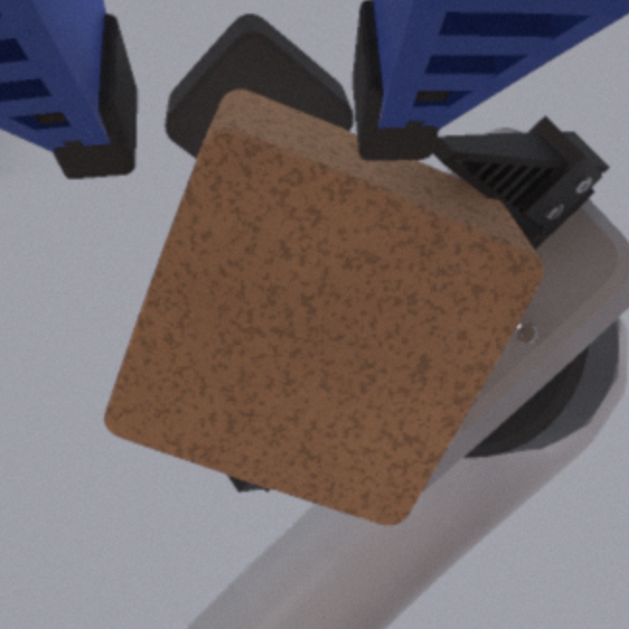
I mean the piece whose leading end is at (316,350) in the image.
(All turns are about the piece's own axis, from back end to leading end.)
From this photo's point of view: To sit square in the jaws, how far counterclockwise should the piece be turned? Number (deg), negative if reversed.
-19

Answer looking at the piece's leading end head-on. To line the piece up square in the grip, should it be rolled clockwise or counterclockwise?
Clockwise

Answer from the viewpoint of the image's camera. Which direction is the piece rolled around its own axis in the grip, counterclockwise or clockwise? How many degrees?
Counterclockwise, 19 degrees
